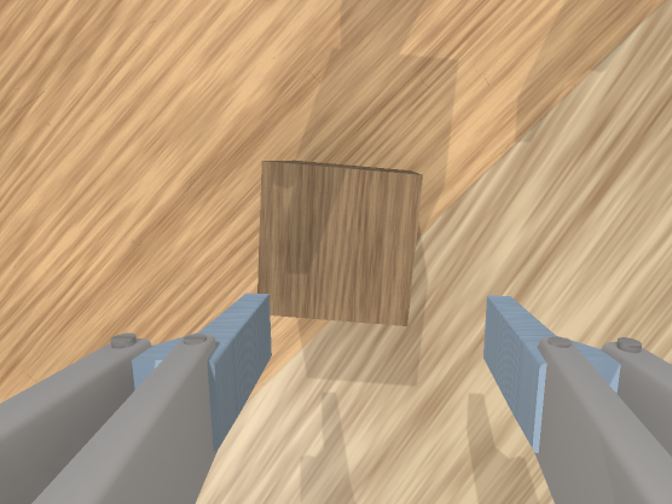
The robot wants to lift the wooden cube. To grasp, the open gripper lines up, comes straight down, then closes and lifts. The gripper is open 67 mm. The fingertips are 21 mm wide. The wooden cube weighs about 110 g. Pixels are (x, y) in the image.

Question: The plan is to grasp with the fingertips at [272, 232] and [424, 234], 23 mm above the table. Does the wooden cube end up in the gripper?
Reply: Yes.
